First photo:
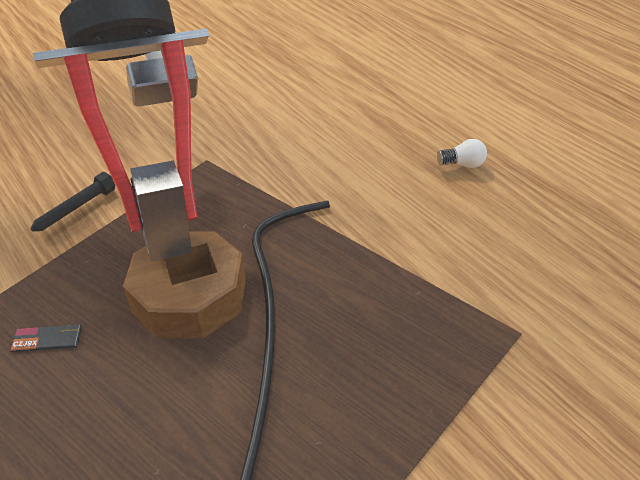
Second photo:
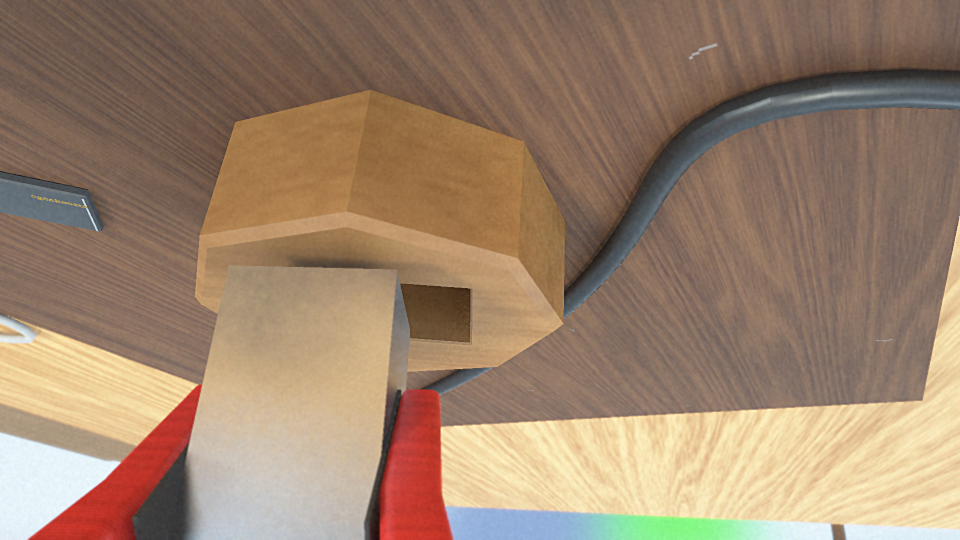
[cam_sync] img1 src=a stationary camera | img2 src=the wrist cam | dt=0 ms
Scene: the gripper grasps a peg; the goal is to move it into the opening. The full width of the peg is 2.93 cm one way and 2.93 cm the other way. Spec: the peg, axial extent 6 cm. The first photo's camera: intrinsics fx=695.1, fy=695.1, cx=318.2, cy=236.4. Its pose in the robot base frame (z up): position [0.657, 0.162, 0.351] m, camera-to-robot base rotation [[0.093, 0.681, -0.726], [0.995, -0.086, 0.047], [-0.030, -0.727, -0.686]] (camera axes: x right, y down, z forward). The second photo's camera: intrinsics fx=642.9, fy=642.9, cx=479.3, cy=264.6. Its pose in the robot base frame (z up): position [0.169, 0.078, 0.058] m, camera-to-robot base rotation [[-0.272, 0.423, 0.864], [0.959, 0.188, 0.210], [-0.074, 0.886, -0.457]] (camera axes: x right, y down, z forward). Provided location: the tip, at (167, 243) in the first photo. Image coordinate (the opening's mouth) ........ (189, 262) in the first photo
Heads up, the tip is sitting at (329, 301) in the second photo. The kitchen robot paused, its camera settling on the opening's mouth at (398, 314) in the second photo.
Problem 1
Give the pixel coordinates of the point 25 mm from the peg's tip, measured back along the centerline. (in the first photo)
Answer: (163, 217)
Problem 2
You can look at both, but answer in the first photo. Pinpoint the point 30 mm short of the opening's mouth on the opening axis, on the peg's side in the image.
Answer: (182, 231)
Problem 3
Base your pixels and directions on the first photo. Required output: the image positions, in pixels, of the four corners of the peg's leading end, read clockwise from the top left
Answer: (143, 235), (183, 226), (192, 252), (150, 262)
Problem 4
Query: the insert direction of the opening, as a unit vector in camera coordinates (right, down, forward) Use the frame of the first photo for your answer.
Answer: [0.03, 0.73, 0.69]
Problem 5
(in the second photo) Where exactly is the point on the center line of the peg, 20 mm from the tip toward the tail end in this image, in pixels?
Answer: (315, 402)
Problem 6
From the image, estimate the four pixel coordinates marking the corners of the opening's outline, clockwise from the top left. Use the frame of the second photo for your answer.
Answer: (312, 277), (470, 289), (469, 344), (340, 334)
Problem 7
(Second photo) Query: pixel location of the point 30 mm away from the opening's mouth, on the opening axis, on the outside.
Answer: (379, 450)
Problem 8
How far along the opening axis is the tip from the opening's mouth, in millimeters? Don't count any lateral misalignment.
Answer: 6.0 mm
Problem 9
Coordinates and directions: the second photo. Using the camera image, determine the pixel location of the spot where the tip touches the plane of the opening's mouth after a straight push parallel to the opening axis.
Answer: (334, 273)
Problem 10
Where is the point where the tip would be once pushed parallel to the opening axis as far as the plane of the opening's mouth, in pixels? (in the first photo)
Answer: (168, 249)
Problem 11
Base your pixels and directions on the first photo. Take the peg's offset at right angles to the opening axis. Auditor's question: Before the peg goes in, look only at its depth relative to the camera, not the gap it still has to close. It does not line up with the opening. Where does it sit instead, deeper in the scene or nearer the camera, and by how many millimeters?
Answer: Deeper in the scene, 18.1 mm
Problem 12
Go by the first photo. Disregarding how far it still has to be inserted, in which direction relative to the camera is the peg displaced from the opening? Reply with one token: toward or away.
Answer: away
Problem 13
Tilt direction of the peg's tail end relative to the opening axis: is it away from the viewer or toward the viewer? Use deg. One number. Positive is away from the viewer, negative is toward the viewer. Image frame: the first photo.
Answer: 0
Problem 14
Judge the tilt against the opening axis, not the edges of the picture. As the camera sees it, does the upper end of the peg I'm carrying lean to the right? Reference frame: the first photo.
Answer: Yes
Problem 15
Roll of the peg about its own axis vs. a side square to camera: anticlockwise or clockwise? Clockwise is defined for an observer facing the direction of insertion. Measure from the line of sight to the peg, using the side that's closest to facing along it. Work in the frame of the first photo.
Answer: anticlockwise
